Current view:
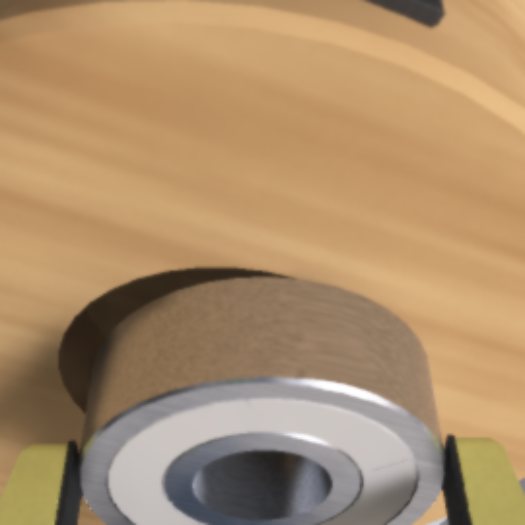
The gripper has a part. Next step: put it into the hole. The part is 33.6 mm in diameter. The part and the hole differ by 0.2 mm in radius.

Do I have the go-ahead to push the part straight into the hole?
Not yet. Tilt the part's tail end 2° to the left, pivoting on its leading end. Shift the part 3.5 mm to the left. Then slide it straight in.

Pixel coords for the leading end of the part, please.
(261, 386)

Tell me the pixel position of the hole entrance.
(227, 378)

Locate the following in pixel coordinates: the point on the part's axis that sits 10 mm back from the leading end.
(262, 480)

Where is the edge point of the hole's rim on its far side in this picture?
(224, 464)

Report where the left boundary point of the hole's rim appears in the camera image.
(59, 369)

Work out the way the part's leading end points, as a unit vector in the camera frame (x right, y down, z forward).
[-0.02, -0.65, 0.76]

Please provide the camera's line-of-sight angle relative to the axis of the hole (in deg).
56°

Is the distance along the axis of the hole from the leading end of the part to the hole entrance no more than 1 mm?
yes

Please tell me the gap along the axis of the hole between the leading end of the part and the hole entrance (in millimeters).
0.9 mm

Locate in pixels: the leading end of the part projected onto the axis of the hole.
(226, 385)

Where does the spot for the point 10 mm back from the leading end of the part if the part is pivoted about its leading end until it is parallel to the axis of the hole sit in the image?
(257, 480)

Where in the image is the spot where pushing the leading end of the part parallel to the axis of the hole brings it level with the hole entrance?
(261, 379)
